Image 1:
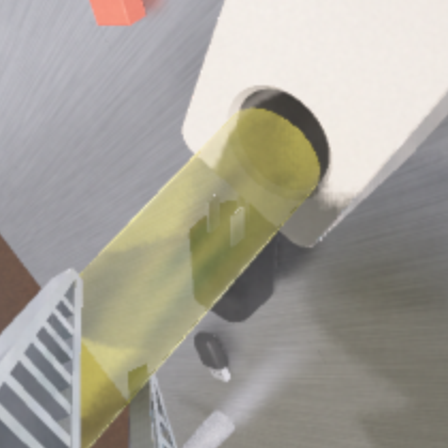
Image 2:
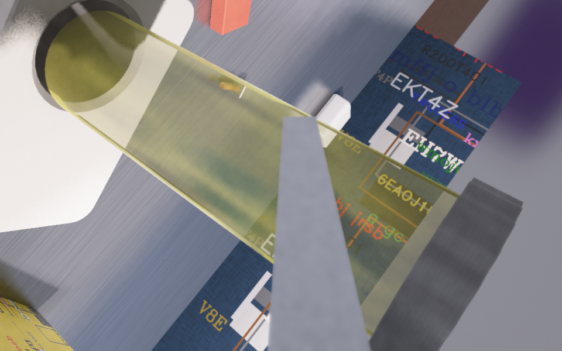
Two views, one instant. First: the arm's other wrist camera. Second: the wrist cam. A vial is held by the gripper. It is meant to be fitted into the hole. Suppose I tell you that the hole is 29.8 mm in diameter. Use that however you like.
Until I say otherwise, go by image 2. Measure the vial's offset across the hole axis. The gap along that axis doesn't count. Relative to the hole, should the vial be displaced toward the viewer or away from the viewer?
Away from the viewer
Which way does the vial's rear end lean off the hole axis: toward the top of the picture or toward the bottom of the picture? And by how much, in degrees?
up, 4°
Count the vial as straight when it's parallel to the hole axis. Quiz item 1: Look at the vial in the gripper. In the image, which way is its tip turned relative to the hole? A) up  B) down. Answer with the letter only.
B
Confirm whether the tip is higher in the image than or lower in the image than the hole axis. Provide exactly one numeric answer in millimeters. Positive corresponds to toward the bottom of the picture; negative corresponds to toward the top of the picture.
1.0
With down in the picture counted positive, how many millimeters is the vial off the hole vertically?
1.0 mm
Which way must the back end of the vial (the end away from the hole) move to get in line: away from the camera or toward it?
Away from the camera
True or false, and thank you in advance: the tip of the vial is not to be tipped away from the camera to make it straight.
True
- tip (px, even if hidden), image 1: x=273, y=152
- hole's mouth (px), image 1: x=276, y=145
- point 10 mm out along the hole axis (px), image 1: x=252, y=165
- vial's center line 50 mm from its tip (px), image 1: x=152, y=284
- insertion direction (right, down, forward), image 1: [0.72, -0.61, 0.33]
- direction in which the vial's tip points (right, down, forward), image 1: [0.65, -0.71, 0.26]
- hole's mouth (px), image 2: x=94, y=57
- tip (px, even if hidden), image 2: x=97, y=65
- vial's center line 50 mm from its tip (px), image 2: x=236, y=152
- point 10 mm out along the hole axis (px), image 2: x=119, y=76
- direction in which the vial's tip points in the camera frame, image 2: [-0.78, -0.48, 0.40]
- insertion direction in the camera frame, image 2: [-0.77, -0.57, 0.29]
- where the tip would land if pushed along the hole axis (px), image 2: x=90, y=59
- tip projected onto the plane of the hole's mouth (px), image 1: x=280, y=146
